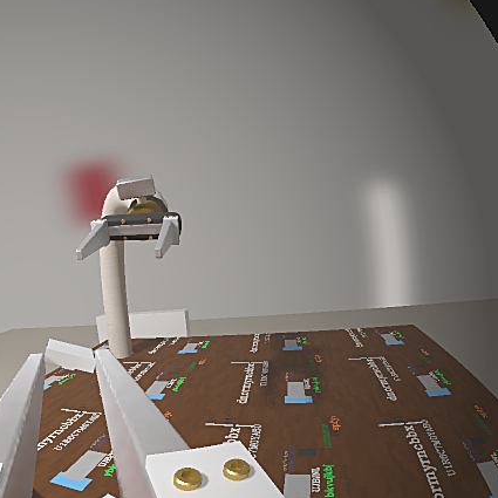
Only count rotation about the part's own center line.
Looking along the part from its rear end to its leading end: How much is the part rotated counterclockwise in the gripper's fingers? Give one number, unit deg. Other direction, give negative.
-17.9
